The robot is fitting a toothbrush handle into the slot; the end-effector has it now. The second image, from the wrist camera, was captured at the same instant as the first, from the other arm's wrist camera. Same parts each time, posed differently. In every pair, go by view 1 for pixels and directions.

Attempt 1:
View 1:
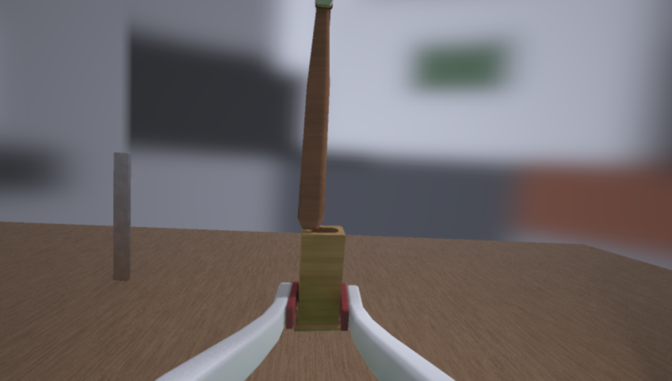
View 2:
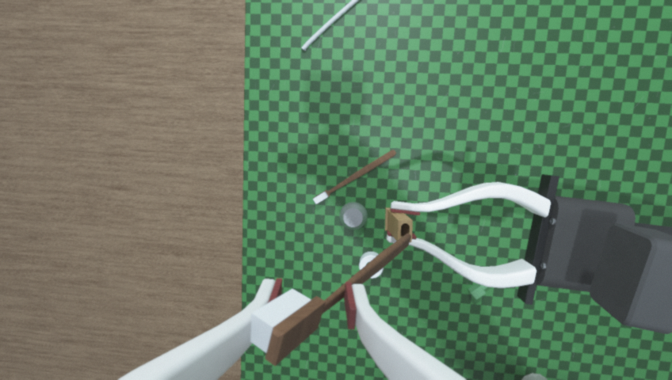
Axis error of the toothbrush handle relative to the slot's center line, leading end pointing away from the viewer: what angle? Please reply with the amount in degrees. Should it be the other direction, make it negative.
-30
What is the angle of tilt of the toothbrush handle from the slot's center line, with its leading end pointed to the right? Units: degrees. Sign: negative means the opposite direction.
0
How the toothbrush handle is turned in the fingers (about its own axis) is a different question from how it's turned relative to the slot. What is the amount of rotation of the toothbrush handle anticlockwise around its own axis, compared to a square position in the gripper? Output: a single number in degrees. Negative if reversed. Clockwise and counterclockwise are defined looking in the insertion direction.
-12
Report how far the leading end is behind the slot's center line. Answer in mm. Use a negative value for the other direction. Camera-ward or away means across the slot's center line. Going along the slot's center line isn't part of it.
-2.8
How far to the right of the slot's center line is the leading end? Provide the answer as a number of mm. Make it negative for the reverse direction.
-4.7
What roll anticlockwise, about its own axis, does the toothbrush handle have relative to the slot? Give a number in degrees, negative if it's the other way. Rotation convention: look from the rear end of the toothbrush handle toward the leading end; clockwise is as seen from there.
-16
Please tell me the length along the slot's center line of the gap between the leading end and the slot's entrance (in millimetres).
1.2

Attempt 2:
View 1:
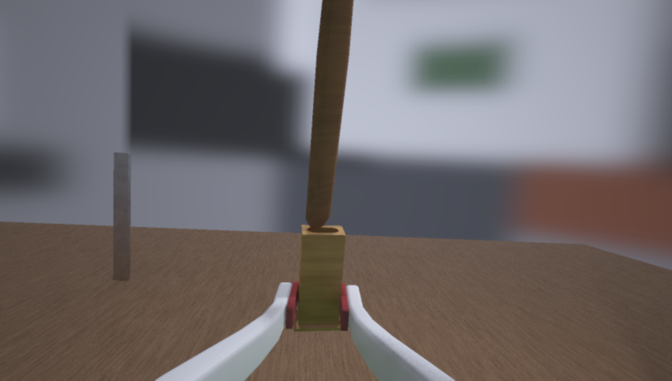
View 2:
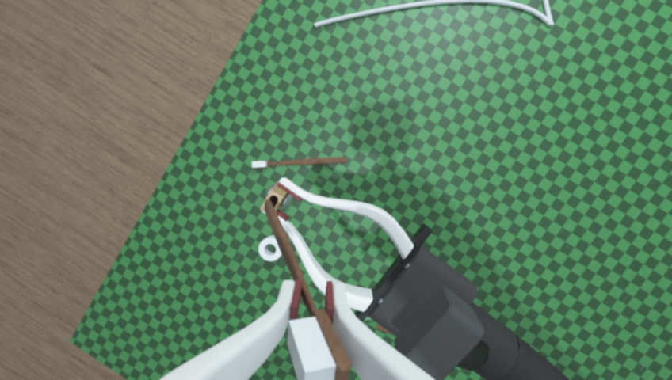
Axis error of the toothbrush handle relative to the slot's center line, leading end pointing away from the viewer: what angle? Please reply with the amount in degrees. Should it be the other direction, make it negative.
21
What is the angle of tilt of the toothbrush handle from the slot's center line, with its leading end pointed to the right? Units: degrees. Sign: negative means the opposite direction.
-2
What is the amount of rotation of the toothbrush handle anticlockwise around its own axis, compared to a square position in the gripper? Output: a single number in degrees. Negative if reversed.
-2
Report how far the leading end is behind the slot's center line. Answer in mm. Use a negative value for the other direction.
2.3
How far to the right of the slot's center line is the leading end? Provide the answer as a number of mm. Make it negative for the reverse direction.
-2.2
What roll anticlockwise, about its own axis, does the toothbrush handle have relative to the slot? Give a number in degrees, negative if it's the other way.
25
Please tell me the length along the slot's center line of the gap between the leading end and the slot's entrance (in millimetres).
0.9

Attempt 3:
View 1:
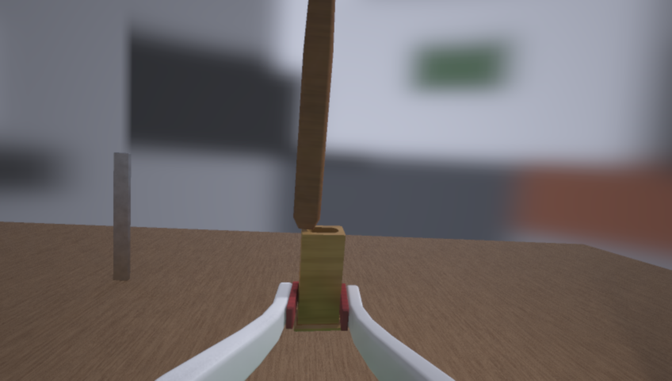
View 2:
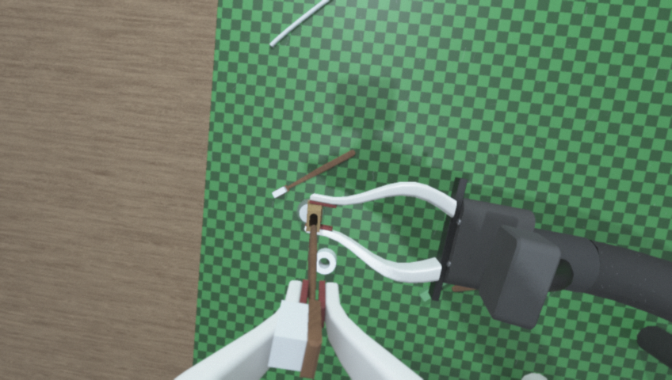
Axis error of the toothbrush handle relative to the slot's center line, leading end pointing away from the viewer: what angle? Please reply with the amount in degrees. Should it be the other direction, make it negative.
1
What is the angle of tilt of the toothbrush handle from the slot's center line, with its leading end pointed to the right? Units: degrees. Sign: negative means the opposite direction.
-1
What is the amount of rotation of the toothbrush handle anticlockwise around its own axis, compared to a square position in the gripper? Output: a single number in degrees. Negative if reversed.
-8
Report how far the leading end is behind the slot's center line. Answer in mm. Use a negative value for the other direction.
-0.8
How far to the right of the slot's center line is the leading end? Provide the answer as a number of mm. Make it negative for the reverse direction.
-6.3
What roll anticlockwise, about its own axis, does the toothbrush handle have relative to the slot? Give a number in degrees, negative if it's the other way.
-8
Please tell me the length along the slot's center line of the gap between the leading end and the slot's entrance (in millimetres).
0.7

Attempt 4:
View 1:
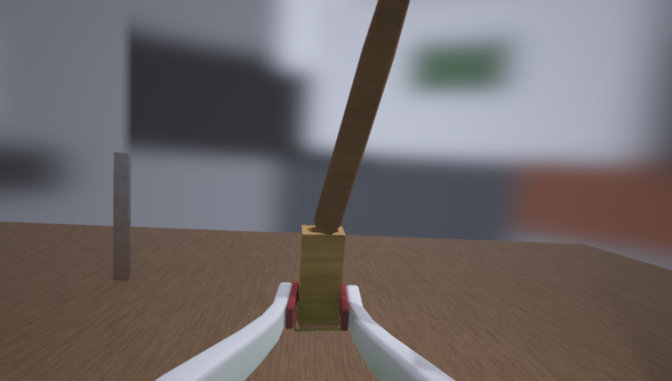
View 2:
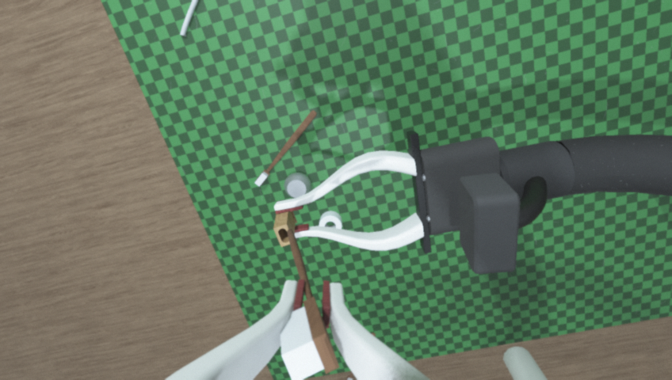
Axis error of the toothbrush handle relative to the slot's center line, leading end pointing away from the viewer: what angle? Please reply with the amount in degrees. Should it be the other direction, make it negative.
9
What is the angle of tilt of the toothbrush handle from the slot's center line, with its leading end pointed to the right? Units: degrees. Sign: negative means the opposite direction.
-12
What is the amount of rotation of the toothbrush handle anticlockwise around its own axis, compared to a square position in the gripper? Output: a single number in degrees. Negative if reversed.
24
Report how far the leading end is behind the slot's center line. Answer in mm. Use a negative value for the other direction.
-5.5
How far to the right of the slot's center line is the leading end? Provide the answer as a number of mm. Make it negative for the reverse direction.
0.6
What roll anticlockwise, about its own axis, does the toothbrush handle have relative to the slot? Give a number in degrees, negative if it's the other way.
0
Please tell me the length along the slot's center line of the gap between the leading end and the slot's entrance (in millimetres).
1.2
